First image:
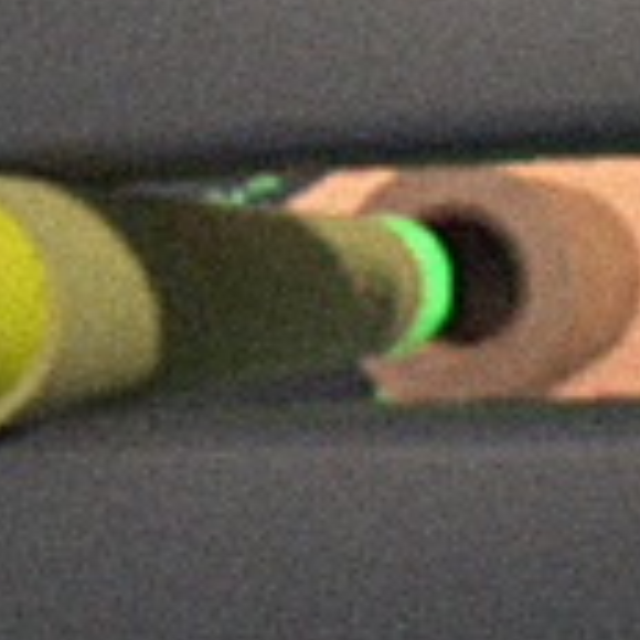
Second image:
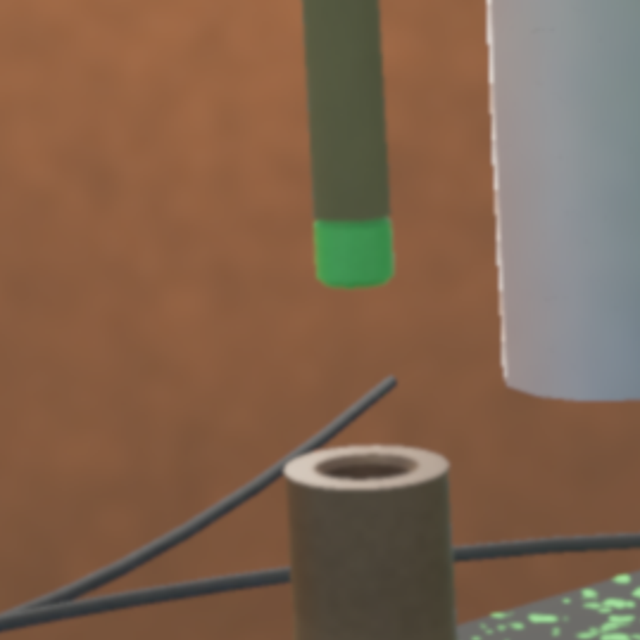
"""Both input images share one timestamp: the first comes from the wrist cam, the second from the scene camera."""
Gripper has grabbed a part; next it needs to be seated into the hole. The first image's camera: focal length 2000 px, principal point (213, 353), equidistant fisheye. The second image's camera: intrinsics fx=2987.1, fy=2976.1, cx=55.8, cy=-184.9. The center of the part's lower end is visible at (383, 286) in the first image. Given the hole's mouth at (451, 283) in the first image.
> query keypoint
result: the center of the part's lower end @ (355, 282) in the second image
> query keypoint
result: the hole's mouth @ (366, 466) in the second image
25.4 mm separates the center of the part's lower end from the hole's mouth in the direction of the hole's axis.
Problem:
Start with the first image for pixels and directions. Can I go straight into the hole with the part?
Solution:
Yes. It's lined up and straight, so slide it straight in.
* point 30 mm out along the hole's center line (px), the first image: (368, 287)
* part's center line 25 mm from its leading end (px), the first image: (296, 289)
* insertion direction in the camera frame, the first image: [0.32, -0.04, 0.95]
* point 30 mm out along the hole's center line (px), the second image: (353, 249)
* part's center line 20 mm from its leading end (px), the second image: (347, 137)
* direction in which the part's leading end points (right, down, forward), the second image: [0.06, 1.00, 0.02]
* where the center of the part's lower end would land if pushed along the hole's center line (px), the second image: (366, 466)
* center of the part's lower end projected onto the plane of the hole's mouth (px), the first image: (451, 282)
